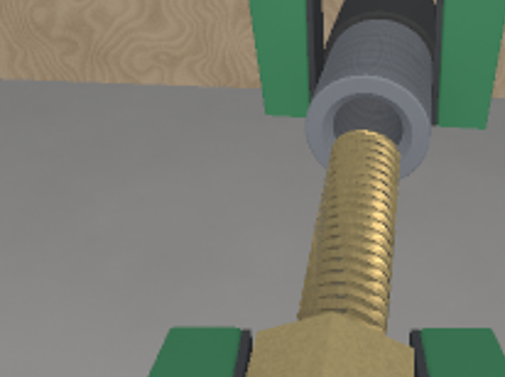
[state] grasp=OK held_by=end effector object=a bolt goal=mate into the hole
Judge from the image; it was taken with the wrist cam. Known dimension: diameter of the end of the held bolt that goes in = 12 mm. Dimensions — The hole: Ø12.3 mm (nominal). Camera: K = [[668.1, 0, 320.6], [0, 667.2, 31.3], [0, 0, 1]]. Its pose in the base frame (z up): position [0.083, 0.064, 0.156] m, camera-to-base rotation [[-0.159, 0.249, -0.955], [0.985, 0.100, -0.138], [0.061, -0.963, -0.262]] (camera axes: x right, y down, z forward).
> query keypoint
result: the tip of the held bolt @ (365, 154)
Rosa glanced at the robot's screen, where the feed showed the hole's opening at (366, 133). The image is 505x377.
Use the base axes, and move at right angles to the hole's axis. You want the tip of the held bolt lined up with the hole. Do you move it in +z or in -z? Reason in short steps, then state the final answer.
Move right ≈ -0.5 mm, along [-0.01, 0.99, -0.10]
Move away from the camera ≈ -1.7 mm, along [-0.12, -0.10, -0.99]
z: -0.5 × -0.1 + -1.7 × -0.99 = 1.7 mm
=> +z
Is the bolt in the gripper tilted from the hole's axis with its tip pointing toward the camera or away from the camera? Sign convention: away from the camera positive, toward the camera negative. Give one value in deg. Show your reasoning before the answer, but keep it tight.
If it were straight, the bolt would be seen about 33° from end-on
It's seen about 43° from end-on
Its back end leans 43 - 33 = 10° away from the camera, so its tip points toward the camera
=> -10
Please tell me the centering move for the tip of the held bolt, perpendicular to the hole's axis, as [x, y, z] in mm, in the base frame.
[0.2, -0.3, 1.7]
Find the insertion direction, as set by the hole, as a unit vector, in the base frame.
[-0.99, 0.00, 0.12]
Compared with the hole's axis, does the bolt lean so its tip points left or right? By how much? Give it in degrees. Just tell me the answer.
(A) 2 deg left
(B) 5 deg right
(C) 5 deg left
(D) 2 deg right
A
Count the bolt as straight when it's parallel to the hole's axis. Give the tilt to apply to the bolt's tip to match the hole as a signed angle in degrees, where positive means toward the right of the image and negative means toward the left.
+2°
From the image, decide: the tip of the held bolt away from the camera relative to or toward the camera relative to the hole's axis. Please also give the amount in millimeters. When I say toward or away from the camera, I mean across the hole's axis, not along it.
1.7 mm away
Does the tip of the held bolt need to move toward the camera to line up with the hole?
Yes
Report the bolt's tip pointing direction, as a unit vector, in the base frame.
[-0.95, -0.02, 0.31]
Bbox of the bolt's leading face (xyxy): [331, 128, 399, 179]
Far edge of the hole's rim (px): (360, 163)
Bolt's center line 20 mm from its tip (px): (352, 250)
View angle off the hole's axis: 31 deg
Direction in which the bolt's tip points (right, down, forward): [0.15, -0.54, 0.83]
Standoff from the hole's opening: 4.1 mm
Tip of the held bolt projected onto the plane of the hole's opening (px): (367, 142)
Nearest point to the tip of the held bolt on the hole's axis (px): (364, 145)
